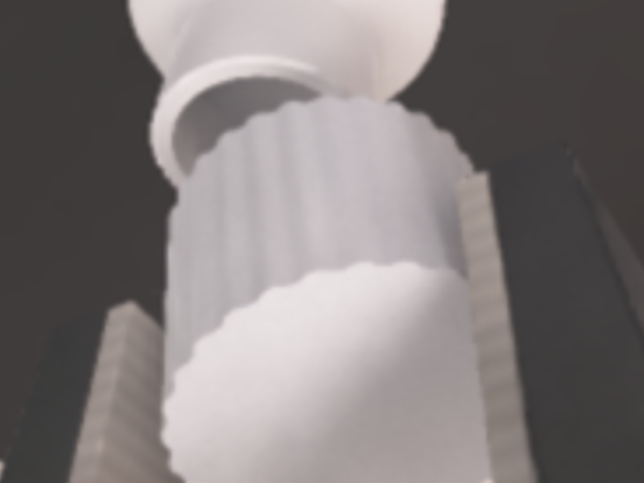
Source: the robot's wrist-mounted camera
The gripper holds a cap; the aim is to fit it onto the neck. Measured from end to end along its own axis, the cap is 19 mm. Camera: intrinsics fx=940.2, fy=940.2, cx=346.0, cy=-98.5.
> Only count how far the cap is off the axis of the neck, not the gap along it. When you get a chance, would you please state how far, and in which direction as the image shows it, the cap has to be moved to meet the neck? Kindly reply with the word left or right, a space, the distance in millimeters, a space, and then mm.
left 6.6 mm
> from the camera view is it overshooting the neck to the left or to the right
to the right
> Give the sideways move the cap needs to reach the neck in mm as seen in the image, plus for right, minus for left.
-6.6 mm
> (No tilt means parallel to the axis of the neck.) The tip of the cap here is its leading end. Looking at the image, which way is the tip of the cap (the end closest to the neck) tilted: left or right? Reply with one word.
left
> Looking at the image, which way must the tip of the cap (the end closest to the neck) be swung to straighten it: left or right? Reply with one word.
right
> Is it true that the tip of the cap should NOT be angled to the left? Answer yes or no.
yes
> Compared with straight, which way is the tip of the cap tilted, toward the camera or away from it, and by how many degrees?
Away from the camera, 7°
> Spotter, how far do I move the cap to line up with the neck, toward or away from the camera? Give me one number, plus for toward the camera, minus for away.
-0.8 mm
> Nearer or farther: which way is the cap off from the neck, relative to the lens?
Nearer
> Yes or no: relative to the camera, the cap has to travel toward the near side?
No
